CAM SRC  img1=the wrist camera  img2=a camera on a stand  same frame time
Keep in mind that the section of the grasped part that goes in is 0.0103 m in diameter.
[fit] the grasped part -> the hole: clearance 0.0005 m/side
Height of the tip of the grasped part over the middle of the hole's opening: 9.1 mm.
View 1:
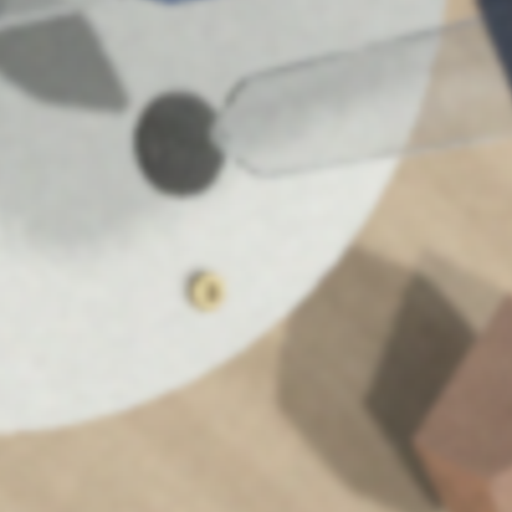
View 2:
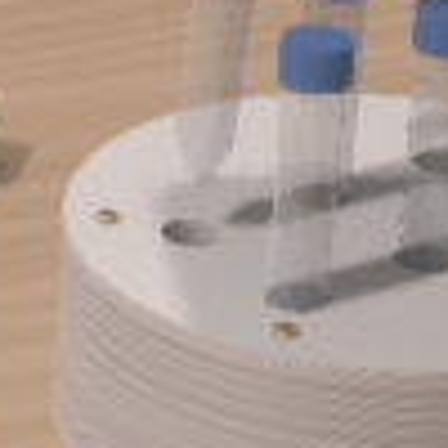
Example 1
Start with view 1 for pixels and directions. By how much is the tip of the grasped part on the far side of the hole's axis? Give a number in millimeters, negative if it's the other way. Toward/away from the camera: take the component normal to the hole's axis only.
-0.7
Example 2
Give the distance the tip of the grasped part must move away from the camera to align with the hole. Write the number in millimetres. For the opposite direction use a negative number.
0.7
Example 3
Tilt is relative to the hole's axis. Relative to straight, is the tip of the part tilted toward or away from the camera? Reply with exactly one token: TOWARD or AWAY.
AWAY
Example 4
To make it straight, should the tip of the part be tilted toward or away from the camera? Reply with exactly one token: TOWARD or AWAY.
TOWARD
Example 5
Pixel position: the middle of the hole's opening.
(180, 144)
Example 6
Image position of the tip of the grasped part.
(221, 135)
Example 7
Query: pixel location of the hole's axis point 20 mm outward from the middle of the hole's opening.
(288, 133)
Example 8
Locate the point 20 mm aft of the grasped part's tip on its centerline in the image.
(328, 112)
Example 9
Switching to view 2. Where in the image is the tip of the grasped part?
(198, 184)
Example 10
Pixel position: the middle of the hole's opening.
(192, 232)
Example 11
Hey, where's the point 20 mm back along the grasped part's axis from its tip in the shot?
(212, 78)
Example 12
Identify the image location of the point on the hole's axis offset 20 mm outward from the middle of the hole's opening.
(199, 128)
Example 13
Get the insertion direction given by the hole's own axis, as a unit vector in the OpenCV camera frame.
[-0.02, 0.90, 0.44]
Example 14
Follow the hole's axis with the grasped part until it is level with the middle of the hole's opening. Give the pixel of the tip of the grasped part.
(195, 231)
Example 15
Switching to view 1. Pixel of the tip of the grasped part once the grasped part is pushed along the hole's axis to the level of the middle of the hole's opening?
(174, 140)
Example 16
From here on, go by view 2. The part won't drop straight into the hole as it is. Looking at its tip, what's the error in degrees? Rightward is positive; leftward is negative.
-3°
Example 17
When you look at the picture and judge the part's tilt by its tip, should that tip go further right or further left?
The tip should go further right.
